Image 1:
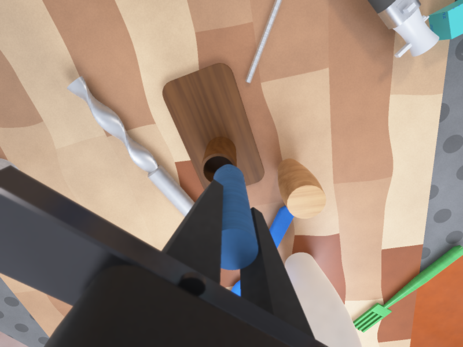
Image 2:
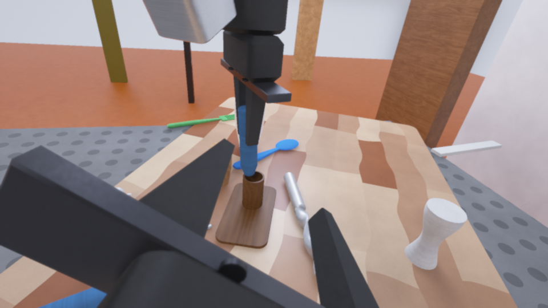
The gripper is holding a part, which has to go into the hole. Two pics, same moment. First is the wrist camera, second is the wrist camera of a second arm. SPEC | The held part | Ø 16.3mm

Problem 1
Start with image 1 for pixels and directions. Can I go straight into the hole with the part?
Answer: Not yet. Tilt the part's back end 3 degrees further from the camera, pivoting on its tip. Shift the part 5.5 mm to the left. Then guide it straight in.
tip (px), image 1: [228, 172]
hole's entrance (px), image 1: [218, 170]
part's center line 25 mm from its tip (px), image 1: [229, 192]
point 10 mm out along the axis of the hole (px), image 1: [217, 178]
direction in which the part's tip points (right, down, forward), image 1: [-0.03, -0.37, 0.93]
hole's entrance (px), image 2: [253, 176]
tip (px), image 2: [249, 172]
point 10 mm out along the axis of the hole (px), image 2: [254, 167]
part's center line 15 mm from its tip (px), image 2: [248, 160]
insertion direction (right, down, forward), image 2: [-0.08, 0.86, 0.51]
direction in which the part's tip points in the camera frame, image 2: [-0.03, 0.85, 0.53]
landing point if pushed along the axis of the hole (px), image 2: [249, 174]
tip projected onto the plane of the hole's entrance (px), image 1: [228, 171]

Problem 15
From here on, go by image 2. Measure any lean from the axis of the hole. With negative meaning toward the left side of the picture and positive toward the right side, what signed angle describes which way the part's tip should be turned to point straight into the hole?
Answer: -3°
